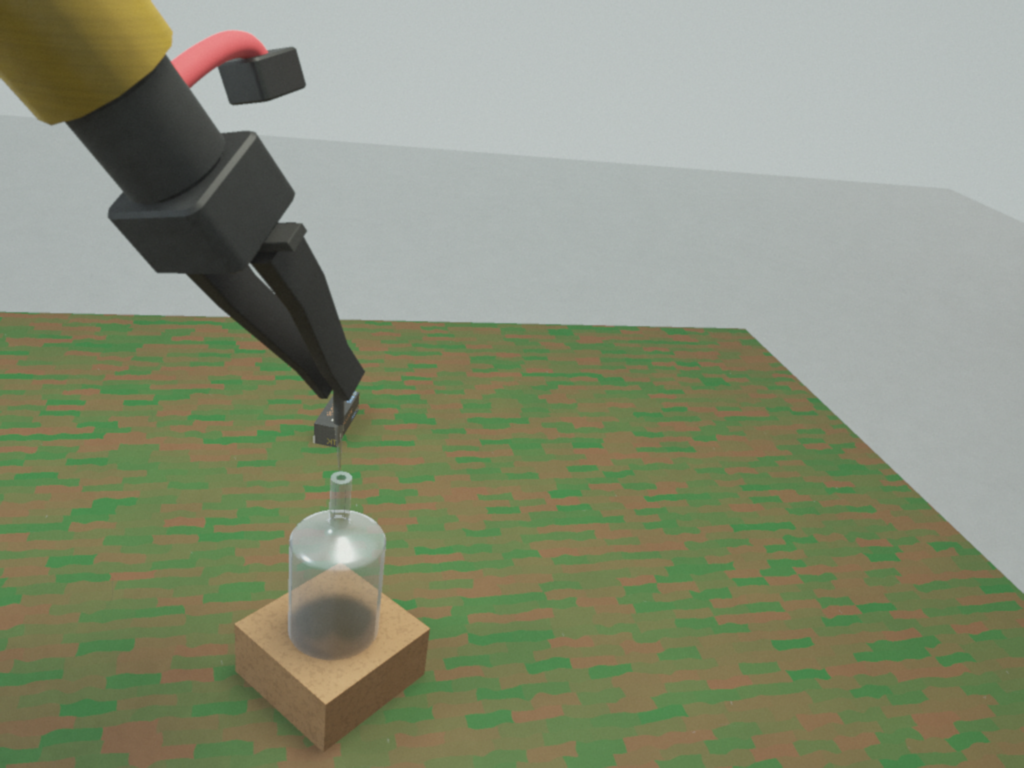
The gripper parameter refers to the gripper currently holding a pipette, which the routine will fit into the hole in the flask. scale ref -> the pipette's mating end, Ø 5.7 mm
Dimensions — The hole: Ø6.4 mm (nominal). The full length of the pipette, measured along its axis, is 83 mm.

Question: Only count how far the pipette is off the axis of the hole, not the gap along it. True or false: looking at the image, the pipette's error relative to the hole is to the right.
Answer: False

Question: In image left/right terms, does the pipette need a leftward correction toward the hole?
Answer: No

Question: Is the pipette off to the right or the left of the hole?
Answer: It's off to the left.

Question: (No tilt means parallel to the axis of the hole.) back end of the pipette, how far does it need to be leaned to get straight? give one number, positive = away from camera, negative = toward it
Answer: -2°

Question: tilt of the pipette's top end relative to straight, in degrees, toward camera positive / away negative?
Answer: -2°

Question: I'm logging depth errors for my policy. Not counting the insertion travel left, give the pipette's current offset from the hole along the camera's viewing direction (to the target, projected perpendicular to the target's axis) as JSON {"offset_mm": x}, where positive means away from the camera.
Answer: {"offset_mm": -2.0}

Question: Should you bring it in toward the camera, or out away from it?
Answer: Out away from it

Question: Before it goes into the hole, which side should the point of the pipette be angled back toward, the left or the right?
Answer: It should be angled back toward the left.
